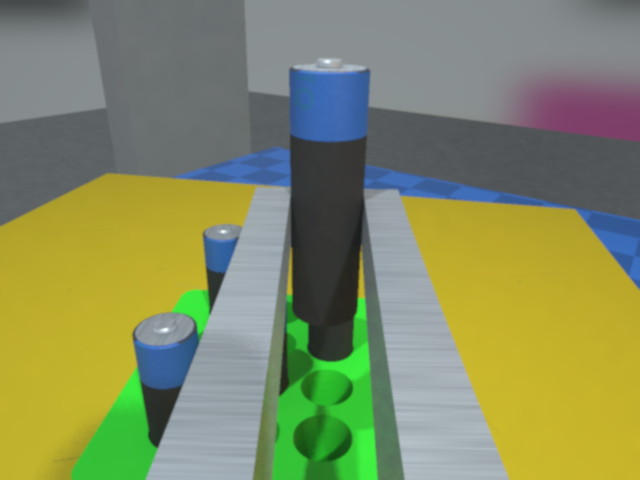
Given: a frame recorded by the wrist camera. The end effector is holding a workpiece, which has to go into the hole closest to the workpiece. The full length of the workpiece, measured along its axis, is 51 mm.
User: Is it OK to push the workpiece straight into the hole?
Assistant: Yes. It's lined up and straight, so slide it straight in.
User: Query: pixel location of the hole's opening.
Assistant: (322, 437)
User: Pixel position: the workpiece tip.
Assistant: (324, 309)
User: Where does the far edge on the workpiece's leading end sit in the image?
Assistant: (325, 292)
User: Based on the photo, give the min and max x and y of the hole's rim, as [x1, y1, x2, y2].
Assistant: [292, 415, 352, 461]
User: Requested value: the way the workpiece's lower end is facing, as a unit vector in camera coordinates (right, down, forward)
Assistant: [-0.01, 0.91, 0.42]
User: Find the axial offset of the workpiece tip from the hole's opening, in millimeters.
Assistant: 37.9 mm
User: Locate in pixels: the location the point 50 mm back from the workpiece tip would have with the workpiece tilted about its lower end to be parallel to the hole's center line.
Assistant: (330, 67)
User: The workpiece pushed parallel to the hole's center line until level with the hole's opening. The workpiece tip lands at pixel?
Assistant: (321, 437)
